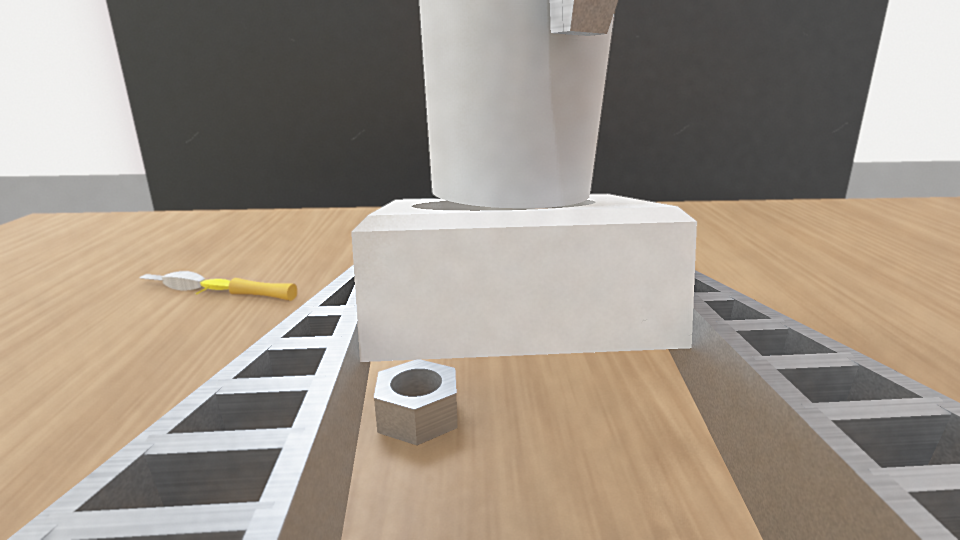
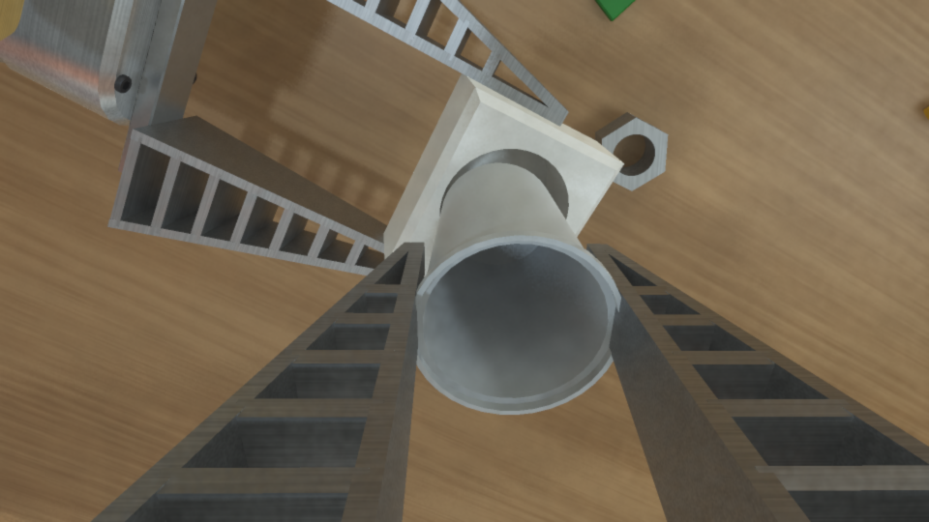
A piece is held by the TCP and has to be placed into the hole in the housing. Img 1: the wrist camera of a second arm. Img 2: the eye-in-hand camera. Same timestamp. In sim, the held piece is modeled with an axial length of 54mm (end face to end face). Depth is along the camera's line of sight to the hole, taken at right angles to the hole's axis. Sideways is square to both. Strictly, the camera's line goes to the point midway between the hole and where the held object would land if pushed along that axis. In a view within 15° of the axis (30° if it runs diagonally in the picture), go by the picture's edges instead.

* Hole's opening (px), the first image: x=503, y=203
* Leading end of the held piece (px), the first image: x=510, y=192
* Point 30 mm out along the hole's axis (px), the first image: x=500, y=44
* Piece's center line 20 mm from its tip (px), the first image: x=514, y=83
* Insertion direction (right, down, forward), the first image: [0.02, 0.98, 0.17]
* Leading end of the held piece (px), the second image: x=497, y=217
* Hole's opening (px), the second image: x=505, y=212
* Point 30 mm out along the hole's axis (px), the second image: x=533, y=266
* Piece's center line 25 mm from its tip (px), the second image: x=504, y=259
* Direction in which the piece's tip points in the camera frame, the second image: [-0.02, -0.46, 0.89]
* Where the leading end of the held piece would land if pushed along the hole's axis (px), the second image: x=495, y=213
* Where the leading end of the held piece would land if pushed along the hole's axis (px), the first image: x=510, y=203

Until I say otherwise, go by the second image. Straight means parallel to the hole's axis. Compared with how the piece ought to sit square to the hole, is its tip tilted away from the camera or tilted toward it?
Away from the camera

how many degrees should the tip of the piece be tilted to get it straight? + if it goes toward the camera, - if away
+5°

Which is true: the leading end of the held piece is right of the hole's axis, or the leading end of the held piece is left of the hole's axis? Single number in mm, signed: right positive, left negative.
-2

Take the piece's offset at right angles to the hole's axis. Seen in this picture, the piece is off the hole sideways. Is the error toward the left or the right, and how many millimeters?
Toward the left, 2 mm

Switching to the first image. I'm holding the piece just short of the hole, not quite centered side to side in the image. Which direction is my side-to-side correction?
Leftward.

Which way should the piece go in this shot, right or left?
It should go left.
